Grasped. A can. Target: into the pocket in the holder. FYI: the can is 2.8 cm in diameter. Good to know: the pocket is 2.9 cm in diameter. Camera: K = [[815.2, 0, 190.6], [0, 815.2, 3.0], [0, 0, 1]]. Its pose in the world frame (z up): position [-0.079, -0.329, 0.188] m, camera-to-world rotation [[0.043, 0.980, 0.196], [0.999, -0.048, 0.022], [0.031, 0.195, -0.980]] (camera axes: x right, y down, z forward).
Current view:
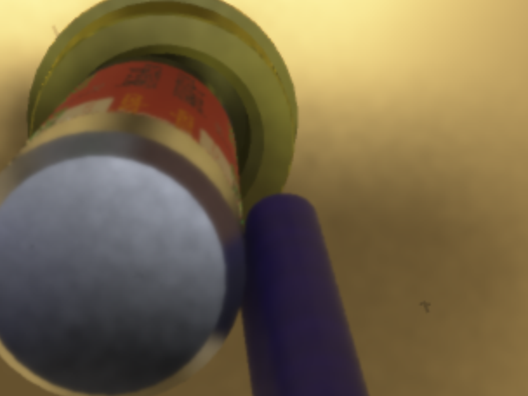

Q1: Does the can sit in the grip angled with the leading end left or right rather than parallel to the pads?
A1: right

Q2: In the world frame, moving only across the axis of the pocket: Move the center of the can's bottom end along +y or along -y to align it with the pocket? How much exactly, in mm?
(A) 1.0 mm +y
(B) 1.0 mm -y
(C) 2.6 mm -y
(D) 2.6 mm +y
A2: D

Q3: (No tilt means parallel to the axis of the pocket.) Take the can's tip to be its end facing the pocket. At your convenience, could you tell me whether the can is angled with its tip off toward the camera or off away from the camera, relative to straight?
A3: Away

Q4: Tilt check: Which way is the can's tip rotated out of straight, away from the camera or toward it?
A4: The tip is rotated 5.9° away from the camera.
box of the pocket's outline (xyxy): [73, 56, 251, 225]
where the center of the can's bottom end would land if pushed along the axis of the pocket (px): (146, 135)

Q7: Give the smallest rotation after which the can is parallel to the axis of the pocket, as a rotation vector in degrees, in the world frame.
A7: [-3, 6, 0]

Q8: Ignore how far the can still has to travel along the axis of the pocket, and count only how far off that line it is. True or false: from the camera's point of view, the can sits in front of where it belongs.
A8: True
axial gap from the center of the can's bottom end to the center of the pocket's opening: 2.6 mm

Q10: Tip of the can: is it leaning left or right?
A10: Right.

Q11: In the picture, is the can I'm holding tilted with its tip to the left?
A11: No
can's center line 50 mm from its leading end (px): (102, 273)
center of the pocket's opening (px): (162, 142)
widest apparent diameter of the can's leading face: 151 px
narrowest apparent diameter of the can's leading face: 146 px
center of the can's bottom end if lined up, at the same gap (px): (162, 148)
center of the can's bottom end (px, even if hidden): (146, 141)

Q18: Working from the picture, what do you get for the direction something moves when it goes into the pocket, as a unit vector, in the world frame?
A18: [0.00, 0.00, -1.00]
